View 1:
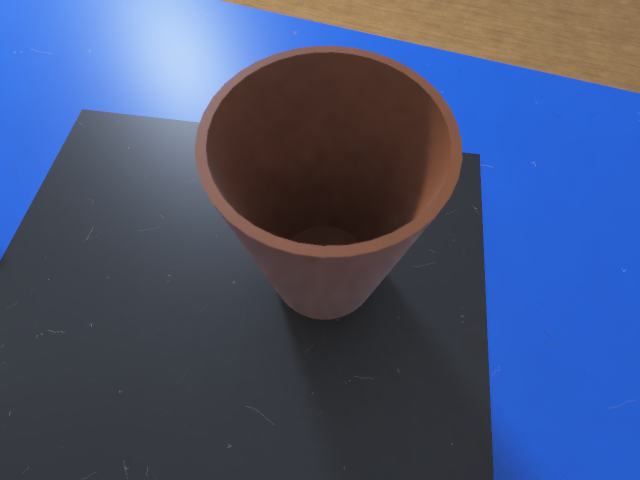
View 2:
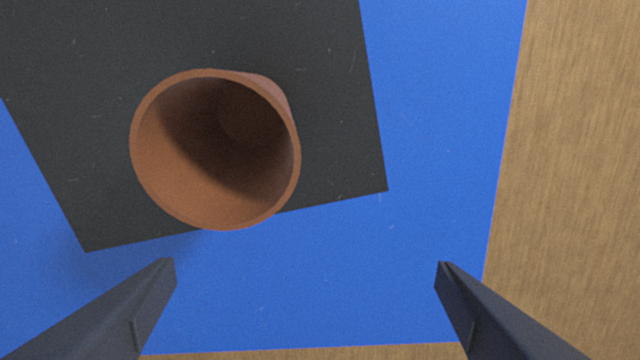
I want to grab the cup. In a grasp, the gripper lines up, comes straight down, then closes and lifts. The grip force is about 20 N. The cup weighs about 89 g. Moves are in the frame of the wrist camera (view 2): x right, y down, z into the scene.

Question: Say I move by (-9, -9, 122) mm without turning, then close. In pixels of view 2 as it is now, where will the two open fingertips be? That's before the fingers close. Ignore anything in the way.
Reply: (240, 205) and (357, 207)

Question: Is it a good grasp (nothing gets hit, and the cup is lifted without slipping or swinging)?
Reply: No.
